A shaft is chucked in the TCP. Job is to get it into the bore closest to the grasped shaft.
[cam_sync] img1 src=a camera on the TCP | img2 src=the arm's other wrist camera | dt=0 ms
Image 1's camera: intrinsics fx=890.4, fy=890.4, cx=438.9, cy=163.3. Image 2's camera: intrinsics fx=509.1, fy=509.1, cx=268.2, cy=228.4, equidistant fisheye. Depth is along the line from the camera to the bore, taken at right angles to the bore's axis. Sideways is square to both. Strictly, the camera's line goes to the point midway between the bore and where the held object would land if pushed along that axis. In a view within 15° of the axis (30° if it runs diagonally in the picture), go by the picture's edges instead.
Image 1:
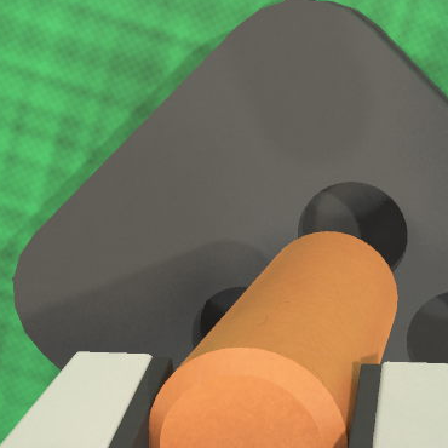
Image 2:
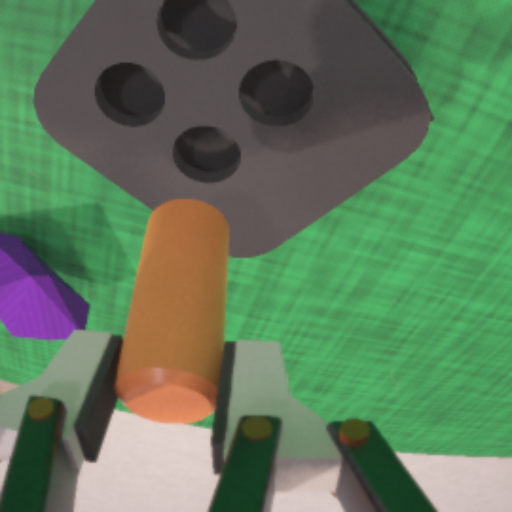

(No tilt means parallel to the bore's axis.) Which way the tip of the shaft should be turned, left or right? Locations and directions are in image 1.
It should be turned to the left.

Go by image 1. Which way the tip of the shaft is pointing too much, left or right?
It points too much to the right.

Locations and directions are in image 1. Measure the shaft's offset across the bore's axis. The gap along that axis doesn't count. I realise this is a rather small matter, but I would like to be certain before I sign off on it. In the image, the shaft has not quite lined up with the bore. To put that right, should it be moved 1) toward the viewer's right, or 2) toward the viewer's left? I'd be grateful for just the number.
2

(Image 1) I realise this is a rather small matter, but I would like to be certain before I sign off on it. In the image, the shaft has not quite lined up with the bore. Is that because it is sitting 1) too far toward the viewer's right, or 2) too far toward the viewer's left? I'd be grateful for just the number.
1
